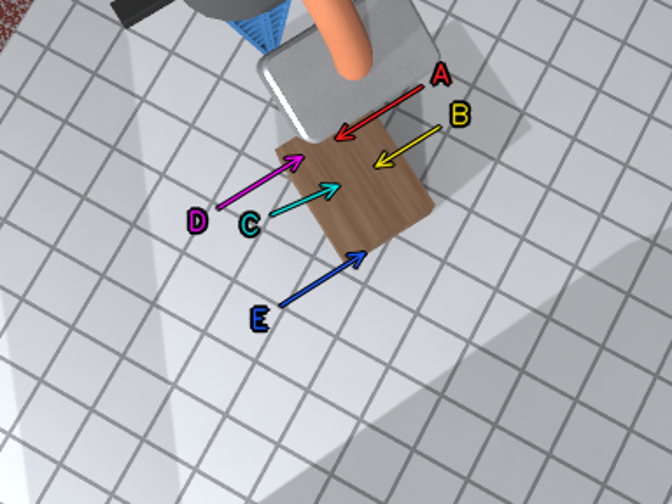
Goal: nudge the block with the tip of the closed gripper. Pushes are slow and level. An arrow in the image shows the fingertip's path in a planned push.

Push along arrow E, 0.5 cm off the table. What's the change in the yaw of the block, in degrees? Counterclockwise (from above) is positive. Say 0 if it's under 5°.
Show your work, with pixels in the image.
The push goes from (281, 305) to (363, 253).
In the image, it goes mostly right.
The center of mass is at (354, 182).
The push's line passes below the center of mass.
Pushing right, below the center of mass, turns it counterclockwise.
Answer: 19
